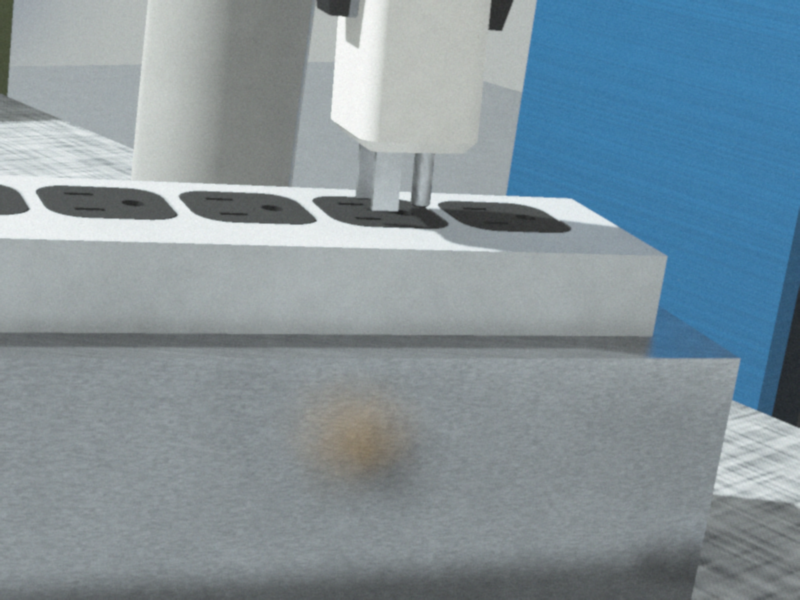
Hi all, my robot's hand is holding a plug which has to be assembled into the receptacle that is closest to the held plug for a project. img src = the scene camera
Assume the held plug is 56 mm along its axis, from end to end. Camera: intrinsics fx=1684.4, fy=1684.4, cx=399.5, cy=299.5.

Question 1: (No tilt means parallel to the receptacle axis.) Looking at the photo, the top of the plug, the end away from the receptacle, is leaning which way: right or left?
left
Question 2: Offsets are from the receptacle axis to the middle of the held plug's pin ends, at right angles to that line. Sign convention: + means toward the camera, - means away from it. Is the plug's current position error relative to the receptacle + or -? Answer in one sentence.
The error is +.
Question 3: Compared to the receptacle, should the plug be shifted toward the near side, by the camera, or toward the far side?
Toward the far side, 2 mm.
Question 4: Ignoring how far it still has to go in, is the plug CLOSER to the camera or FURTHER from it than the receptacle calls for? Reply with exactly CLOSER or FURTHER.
CLOSER
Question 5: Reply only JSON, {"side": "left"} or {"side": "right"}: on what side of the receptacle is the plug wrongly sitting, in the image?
{"side": "right"}
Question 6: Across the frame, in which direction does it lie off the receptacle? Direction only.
right
